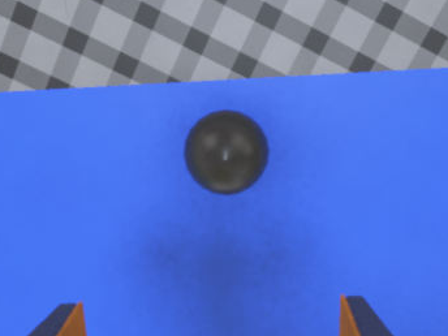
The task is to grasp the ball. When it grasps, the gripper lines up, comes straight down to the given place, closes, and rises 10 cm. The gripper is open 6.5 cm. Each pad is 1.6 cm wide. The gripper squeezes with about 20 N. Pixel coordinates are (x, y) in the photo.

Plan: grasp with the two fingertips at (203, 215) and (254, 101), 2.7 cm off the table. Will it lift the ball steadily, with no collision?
Yes
